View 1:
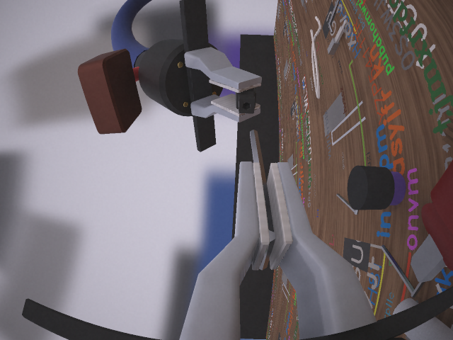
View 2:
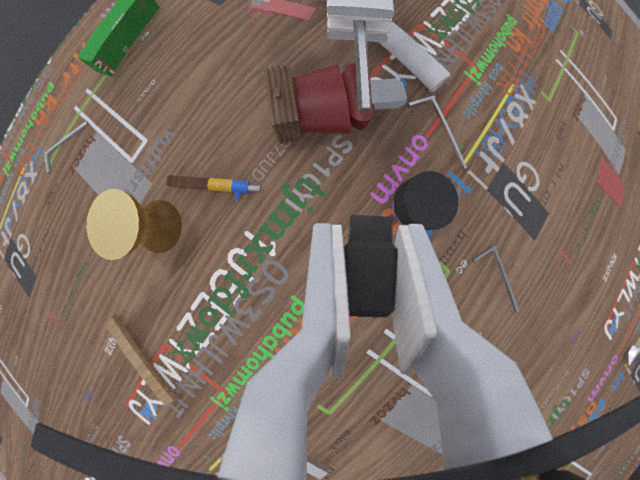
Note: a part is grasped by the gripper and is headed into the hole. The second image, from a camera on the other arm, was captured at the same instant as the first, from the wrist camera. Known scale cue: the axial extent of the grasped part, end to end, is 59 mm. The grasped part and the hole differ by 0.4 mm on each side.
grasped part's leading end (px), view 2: (365, 111)
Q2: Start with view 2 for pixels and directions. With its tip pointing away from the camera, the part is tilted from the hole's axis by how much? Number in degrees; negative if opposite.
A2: 1
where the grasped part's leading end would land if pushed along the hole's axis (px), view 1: (248, 104)
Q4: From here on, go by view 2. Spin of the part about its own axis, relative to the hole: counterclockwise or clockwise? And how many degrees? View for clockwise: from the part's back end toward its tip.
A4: Hard to tell from this view: somewhere between 15° clockwise and 17° counterclockwise. A closer look or another angle would help.
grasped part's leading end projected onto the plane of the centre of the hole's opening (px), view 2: (363, 218)
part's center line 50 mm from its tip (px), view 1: (266, 219)
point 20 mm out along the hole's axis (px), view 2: (371, 144)
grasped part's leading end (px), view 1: (253, 132)
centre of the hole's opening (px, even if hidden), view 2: (369, 218)
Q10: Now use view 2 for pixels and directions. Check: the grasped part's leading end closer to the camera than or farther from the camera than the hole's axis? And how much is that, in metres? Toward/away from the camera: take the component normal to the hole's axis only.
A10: farther, 0.0008 m
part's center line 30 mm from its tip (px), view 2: (360, 32)
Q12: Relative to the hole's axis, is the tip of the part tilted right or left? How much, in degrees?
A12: right, 2°
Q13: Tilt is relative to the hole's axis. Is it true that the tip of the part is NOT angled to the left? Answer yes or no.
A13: yes
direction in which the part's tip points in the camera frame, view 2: [-0.01, 1.00, -0.06]
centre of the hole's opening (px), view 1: (246, 106)
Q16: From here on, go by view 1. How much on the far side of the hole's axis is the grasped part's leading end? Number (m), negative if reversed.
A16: -0.0013
